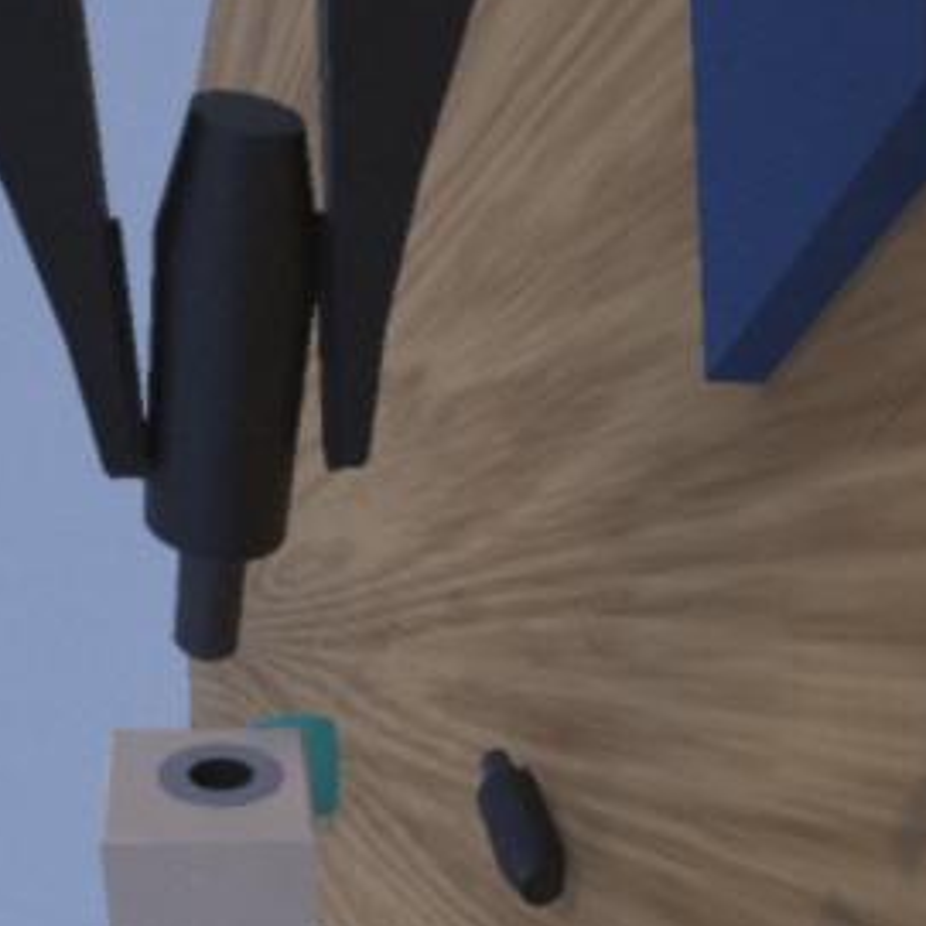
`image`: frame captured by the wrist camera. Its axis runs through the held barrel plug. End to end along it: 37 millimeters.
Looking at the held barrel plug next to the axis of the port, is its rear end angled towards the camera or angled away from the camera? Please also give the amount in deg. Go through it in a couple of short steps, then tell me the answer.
If it were straight, the held barrel plug would be seen about 66° from end-on
It's seen about 58° from end-on
Its rear end leans 66 - 58 = 8° towards the camera, so its tip points away from the camera
Final answer: 8° towards

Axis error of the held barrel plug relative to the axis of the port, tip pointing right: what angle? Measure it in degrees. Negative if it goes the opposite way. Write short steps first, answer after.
Tip at (205, 649)
30 mm back along its center line: (237, 246)
If it were straight, that would be at (183, 219)
The difference has a component of 52.6 px right
At about 14.84 px/mm, that's 52.6 / 14.84 = 3.5 mm
Its rear end leans asin(3.5 / 30) = 7° that way, so its tip points left
Final answer: -7

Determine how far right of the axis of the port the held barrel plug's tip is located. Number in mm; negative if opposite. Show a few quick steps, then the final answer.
Tip at (205, 649), port at (221, 774)
Gap along the axis ≈ 10.8 mm
Pushed straight in, it lands at (211, 768)
Its miss has a component of 9.3 px left
Scale that way ≈ 11.19 px/mm
Offset = 9.3 / 11.19 = 0.8 mm
Final answer: -0.8
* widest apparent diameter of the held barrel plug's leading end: 46 px
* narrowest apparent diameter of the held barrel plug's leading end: 26 px
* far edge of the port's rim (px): (220, 758)
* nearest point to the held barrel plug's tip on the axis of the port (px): (215, 655)
